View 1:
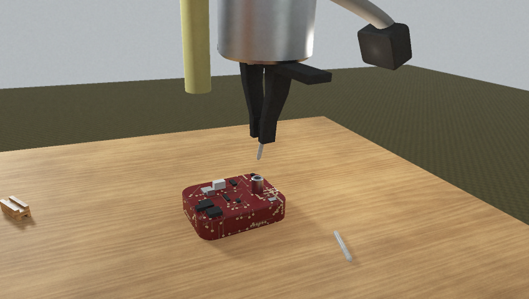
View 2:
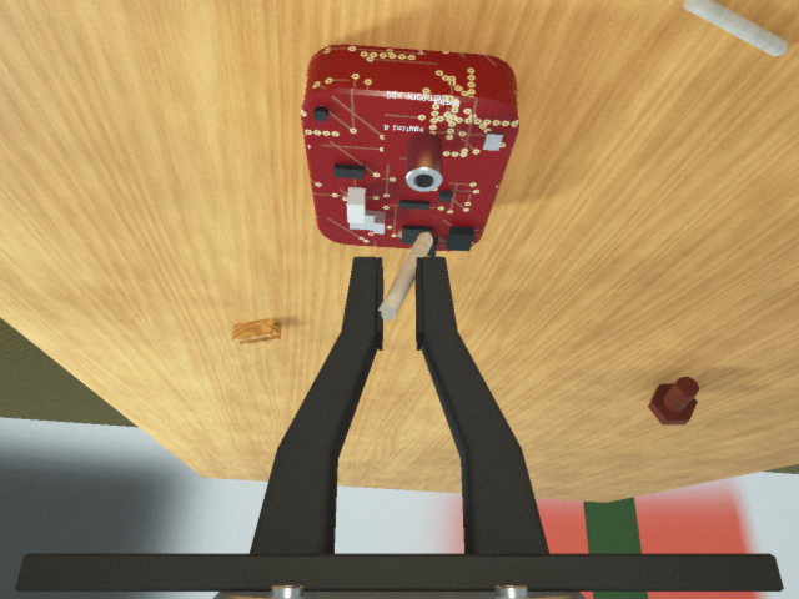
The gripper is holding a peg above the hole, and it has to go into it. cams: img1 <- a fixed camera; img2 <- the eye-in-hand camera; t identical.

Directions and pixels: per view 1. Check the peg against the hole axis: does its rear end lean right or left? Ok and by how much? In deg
12.2° right
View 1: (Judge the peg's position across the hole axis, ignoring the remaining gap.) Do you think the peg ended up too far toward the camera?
Yes
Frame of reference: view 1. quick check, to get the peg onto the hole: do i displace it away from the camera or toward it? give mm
away from the camera, 1.6 mm
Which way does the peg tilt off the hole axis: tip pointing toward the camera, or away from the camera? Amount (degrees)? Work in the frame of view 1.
26.6° toward
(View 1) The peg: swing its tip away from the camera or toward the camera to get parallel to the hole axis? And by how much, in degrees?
26.6° away
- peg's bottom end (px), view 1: (258, 160)
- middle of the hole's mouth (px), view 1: (257, 177)
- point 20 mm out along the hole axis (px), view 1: (257, 156)
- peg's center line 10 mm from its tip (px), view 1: (260, 148)
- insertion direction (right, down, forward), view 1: [-0.02, 0.92, 0.38]
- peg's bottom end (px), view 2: (428, 234)
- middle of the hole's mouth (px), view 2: (424, 181)
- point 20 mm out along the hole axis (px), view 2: (422, 241)
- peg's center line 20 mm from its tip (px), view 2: (405, 277)
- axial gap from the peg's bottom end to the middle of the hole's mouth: 17.2 mm
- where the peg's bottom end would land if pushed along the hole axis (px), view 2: (429, 182)
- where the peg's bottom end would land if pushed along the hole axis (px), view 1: (257, 178)
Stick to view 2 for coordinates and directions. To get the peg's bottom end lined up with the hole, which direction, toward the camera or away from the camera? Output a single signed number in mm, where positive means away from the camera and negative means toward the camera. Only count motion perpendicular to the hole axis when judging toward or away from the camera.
-0.6
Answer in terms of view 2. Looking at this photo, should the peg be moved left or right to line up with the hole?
It should be moved left.
